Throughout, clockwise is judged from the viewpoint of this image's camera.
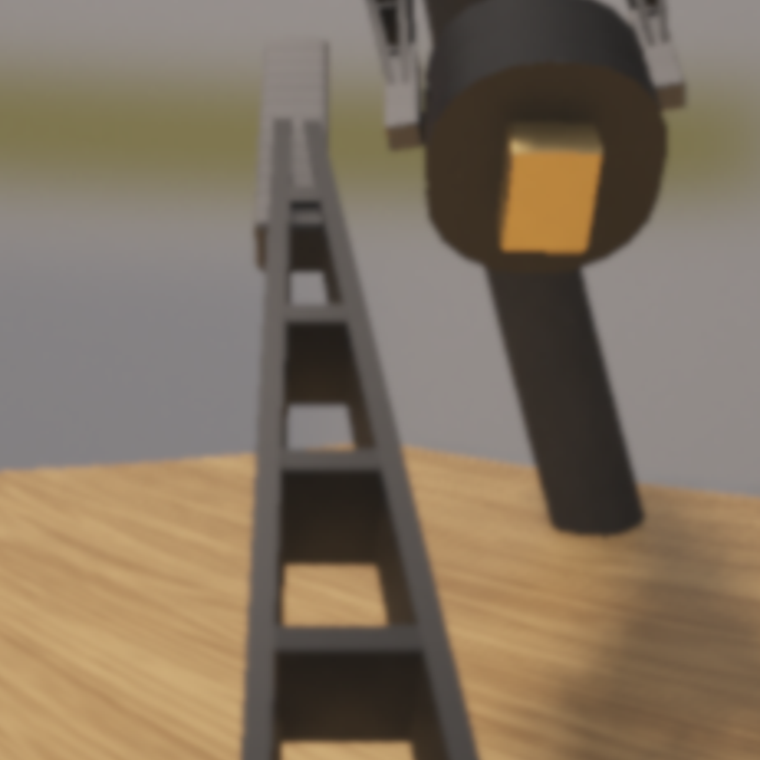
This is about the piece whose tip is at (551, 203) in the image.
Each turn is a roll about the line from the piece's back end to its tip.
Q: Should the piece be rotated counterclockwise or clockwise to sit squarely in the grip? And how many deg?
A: counterclockwise, 12°
